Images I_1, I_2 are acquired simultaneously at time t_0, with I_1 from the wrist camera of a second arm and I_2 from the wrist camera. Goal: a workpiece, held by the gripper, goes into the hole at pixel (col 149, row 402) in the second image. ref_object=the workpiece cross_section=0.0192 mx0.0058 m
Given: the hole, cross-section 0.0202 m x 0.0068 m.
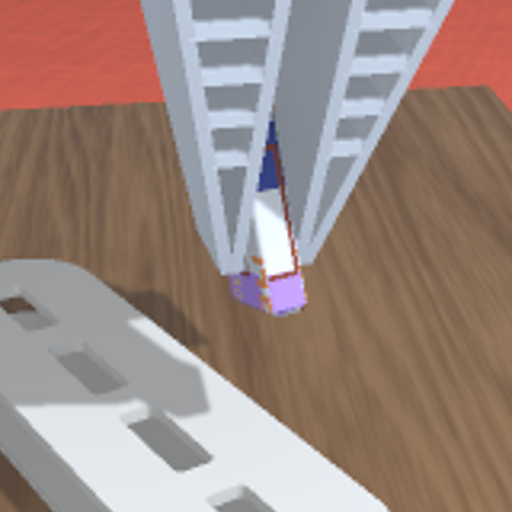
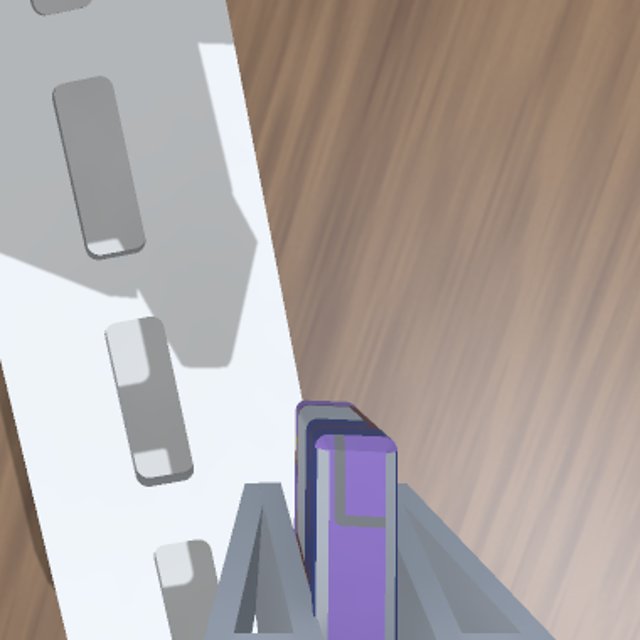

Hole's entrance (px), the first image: (165, 437)
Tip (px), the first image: (269, 306)
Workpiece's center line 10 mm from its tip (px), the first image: (257, 240)
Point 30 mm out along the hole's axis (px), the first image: (151, 258)
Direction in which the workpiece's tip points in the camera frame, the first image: [0.18, 0.94, 0.30]
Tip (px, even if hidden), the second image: (324, 501)
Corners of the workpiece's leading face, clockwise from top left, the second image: (305, 409), (345, 411), (344, 595), (303, 592)
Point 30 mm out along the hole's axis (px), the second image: (143, 533)
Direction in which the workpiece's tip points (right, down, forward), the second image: [0.11, 0.11, 0.99]
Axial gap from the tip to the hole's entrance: 0.0199 m
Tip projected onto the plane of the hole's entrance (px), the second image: (300, 419)
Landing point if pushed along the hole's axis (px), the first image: (272, 419)

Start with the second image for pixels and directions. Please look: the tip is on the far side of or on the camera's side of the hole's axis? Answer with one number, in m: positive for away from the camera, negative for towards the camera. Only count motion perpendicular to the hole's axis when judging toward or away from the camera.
0.0039

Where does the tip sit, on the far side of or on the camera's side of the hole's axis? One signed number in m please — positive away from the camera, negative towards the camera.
0.0039

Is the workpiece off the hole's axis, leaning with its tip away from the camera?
Yes

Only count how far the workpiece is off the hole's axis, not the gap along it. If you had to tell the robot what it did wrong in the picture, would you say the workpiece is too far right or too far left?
I'd say it's too far right.

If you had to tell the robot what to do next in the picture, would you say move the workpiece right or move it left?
I'd say move it left.

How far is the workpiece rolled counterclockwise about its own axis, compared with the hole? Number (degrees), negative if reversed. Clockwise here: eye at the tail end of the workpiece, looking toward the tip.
-12

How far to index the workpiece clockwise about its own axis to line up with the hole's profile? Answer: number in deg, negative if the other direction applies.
-12

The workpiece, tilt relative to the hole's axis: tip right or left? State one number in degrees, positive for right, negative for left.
1

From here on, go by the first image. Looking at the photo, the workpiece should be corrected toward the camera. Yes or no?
Yes

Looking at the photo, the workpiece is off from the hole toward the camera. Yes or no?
No
